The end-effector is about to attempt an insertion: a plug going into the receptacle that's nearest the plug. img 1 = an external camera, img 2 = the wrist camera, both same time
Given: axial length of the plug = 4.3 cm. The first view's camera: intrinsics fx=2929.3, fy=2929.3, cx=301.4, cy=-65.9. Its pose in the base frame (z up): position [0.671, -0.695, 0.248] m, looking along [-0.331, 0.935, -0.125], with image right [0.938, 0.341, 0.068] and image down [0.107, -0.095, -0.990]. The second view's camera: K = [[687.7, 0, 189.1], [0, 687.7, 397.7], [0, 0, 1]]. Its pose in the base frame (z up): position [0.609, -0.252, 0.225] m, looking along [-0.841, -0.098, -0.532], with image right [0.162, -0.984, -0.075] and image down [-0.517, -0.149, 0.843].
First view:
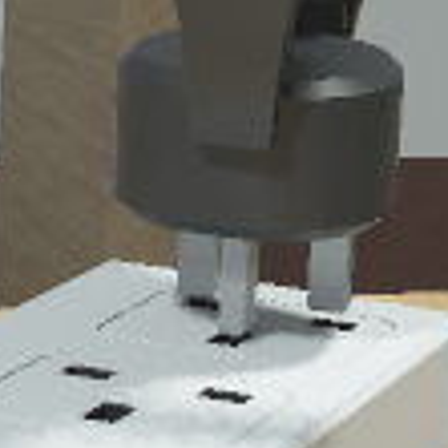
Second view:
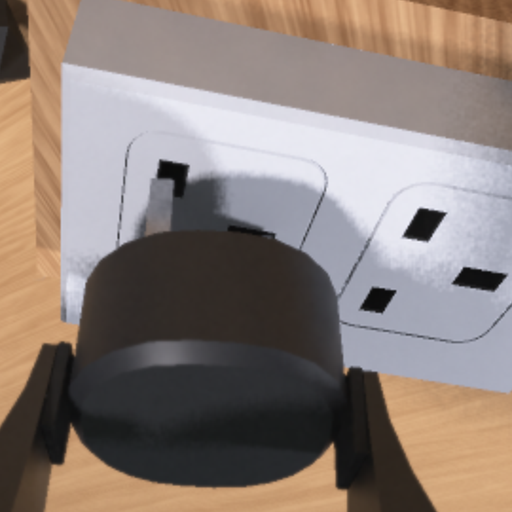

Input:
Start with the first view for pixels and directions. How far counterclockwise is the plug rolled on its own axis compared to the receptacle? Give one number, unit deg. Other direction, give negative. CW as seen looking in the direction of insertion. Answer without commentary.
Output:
7
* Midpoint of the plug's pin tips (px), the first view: x=248, y=317
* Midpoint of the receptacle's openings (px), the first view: x=248, y=327
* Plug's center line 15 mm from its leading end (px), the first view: x=253, y=226
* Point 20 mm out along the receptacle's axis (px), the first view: x=256, y=204
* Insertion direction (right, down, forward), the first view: [-0.07, 0.99, 0.13]
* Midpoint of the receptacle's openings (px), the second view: x=211, y=232
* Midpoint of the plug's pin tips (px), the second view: x=210, y=238
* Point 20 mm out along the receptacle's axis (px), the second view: x=205, y=312
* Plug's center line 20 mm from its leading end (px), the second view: x=208, y=320
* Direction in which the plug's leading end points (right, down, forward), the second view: [0.04, -0.85, 0.53]
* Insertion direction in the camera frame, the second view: [0.07, -0.84, 0.53]
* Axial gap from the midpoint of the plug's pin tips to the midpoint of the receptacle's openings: 1.6 mm
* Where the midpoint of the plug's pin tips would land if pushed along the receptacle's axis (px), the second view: x=211, y=232
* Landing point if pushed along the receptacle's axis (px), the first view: x=247, y=326

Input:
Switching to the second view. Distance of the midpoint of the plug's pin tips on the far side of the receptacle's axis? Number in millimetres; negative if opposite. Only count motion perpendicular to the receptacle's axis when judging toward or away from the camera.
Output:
0.1

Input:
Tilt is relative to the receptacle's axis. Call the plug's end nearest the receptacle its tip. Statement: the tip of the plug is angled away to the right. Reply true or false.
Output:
false
